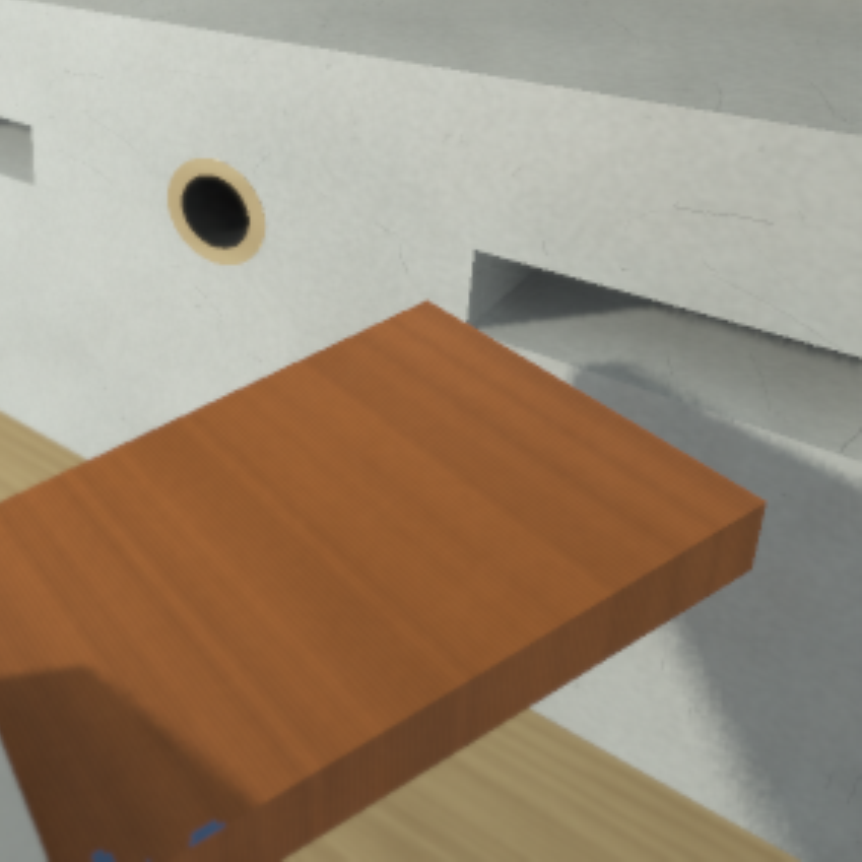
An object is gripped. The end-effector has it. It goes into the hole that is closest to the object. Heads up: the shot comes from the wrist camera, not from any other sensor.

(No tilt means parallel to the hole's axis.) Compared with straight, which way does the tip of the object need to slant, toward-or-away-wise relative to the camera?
Away from the camera
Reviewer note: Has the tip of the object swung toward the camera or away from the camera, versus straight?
The tip has swung 14° toward the camera.
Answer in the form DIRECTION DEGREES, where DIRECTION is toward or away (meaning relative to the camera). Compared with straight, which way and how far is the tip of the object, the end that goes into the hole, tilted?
toward 14
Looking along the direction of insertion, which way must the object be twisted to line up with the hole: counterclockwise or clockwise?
counterclockwise
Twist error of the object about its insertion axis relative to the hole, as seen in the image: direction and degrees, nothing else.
clockwise 2°
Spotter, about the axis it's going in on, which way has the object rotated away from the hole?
Clockwise
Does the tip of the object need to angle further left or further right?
Further left
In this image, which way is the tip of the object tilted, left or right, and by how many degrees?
Right, 14 degrees
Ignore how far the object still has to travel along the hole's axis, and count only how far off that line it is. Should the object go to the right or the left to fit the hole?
It should go to the right.
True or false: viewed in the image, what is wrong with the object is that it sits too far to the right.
False
